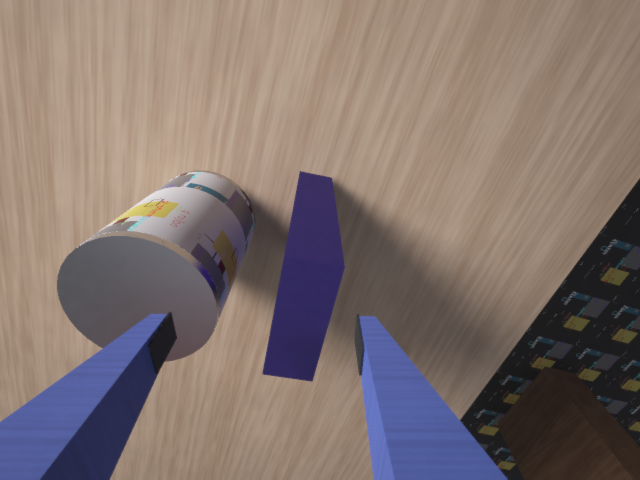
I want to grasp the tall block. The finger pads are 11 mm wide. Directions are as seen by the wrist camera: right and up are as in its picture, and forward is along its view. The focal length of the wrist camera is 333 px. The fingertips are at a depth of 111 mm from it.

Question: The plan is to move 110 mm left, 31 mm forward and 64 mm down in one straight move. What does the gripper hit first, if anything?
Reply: Nothing

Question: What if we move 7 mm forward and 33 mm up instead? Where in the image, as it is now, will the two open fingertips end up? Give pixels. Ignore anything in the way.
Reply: (183, 226) and (353, 229)

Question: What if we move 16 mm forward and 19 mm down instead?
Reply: (192, 363) and (350, 364)
